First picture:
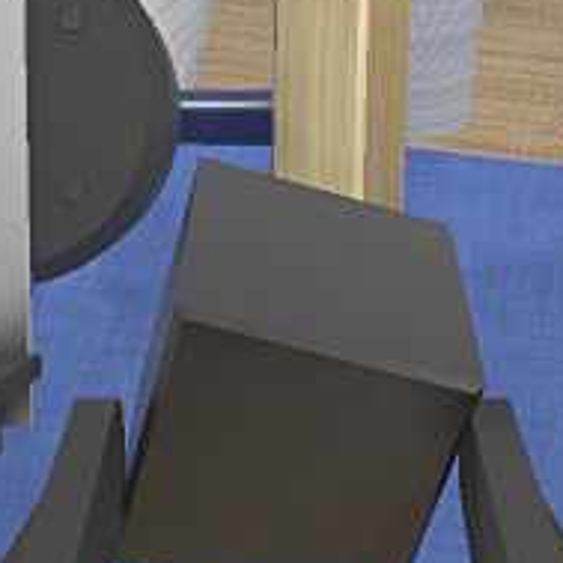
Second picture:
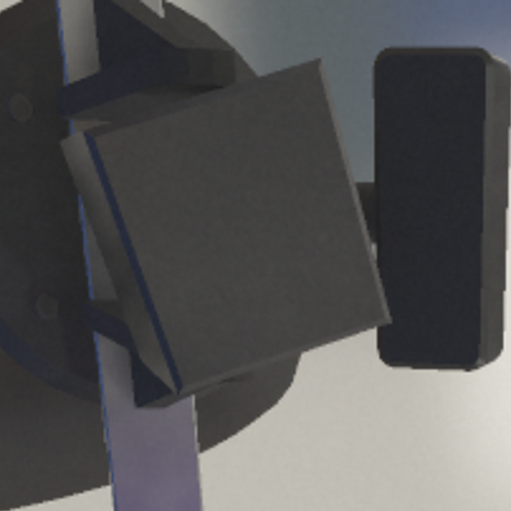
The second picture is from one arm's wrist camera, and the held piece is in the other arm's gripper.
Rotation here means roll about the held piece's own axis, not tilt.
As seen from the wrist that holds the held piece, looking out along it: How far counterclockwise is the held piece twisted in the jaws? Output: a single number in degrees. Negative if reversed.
-16

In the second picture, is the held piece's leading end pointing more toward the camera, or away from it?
toward

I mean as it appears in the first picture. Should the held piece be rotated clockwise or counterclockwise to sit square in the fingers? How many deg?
counterclockwise, 16°

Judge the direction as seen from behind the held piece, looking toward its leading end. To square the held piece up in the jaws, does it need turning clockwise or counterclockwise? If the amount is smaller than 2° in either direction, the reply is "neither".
counterclockwise

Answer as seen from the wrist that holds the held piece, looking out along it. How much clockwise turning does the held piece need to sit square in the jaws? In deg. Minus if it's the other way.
-16
